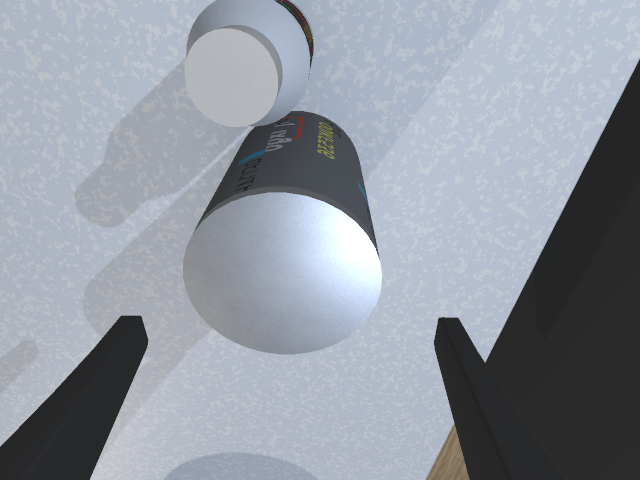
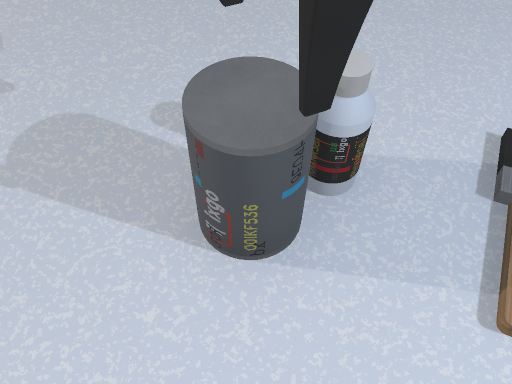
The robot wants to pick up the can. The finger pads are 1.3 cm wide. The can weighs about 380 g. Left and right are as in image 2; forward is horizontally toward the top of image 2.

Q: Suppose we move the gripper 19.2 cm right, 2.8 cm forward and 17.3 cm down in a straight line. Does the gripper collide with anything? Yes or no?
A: Yes
